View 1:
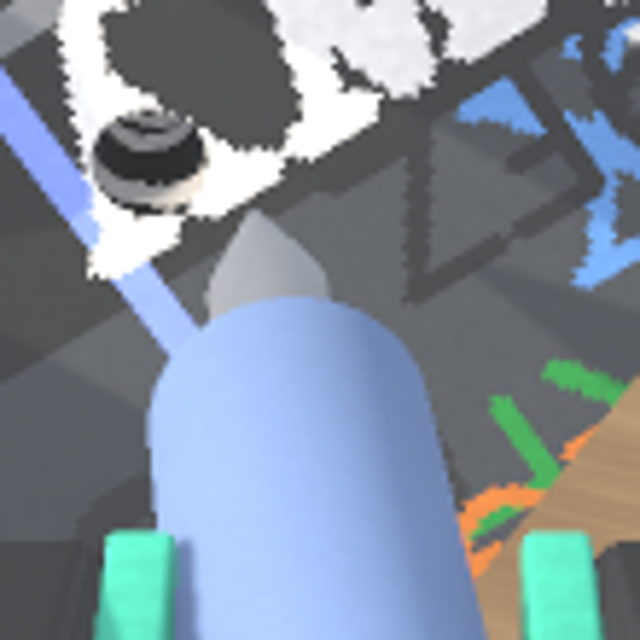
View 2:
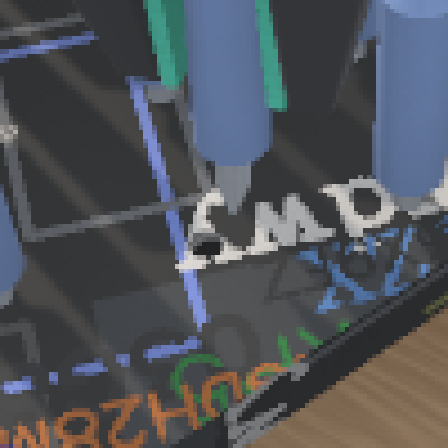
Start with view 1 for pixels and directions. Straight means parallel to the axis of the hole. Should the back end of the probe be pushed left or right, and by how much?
Left, 3°
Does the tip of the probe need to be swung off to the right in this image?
Yes.
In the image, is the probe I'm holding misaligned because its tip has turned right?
No
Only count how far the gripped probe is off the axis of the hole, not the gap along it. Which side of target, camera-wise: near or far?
Near.
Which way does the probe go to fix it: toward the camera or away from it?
Away from the camera, 1.1 mm.
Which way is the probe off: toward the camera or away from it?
Toward the camera, 1.1 mm.
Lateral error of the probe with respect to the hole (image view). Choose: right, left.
Right
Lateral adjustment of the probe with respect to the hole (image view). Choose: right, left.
Left
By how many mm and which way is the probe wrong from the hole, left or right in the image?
4.6 mm right
